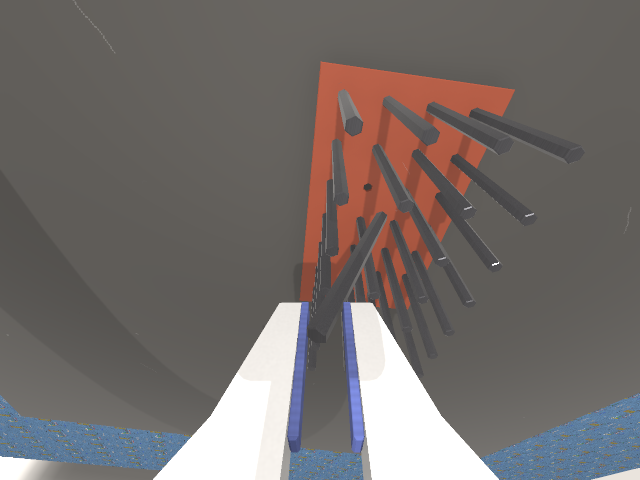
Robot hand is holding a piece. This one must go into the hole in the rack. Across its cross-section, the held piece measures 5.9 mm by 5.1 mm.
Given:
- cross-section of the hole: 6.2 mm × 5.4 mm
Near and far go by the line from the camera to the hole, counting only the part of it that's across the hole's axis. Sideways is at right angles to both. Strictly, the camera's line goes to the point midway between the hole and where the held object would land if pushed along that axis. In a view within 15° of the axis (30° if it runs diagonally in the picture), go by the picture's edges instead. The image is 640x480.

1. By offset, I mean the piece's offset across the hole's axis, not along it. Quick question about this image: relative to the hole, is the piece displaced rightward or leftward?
It's displaced rightward.
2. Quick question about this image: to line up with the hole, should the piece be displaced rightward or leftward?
It should be displaced leftward.
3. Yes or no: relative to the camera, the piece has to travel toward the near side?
No
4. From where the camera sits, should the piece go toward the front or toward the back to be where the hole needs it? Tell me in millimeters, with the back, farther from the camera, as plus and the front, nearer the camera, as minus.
+4.9 mm
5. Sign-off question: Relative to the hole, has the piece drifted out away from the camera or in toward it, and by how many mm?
In toward the camera, 4.9 mm
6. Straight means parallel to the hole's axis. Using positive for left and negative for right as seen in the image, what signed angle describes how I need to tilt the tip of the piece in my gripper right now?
19°
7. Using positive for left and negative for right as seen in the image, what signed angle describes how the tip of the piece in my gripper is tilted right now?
-19°
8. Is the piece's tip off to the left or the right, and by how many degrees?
The right, 19°
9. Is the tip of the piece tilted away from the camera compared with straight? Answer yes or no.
yes
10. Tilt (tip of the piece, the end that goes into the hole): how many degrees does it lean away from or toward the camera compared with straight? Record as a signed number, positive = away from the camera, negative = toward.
15°
